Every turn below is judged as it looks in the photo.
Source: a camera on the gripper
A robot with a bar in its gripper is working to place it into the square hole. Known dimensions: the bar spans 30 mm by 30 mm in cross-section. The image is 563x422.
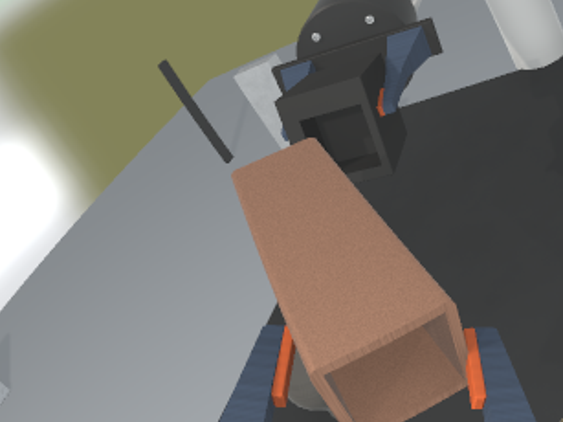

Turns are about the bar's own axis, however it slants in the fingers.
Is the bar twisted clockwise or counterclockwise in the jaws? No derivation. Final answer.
counterclockwise
